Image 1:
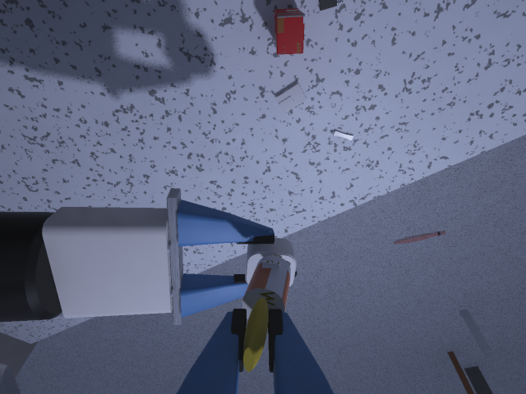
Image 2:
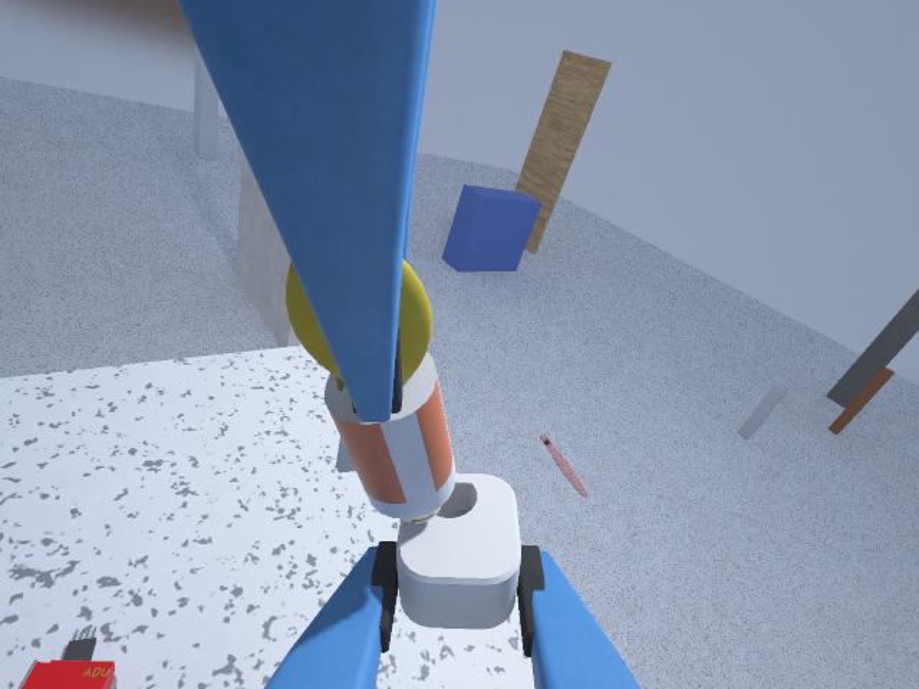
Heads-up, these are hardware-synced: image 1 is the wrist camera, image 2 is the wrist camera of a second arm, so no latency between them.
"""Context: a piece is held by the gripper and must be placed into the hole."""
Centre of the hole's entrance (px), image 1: (282, 269)
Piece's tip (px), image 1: (276, 262)
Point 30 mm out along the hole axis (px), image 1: (286, 304)
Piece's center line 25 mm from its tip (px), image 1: (269, 285)
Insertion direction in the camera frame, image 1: [0.00, -0.39, 0.92]
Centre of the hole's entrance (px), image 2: (449, 495)
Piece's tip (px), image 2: (418, 501)
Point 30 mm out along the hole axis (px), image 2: (450, 402)
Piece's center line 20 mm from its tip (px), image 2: (403, 453)
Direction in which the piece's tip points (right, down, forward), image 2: [0.10, 0.73, 0.67]
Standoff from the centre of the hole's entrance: 3.4 mm
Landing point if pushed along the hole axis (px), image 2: (419, 510)
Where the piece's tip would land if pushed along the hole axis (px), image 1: (275, 259)

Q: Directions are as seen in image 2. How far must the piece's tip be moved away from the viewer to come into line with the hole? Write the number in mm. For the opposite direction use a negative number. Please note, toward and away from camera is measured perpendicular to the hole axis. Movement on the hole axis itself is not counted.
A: +4.5

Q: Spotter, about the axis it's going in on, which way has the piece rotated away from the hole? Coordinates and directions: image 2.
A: Counterclockwise

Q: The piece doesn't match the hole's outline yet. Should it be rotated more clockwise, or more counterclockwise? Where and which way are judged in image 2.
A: It should be rotated more clockwise.

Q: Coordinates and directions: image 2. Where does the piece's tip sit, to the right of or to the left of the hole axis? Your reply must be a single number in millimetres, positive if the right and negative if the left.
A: -7.8

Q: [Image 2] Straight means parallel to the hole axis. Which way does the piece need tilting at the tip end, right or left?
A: Left

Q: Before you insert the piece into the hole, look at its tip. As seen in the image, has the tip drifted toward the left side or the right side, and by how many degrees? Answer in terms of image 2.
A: The right side, 7 degrees

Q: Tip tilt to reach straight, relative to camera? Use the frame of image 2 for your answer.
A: 11° toward the camera.

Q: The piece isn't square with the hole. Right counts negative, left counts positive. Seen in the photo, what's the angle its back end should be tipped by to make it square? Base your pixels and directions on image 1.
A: -10°

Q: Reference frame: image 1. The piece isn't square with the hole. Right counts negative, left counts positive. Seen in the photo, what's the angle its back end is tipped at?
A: 10°
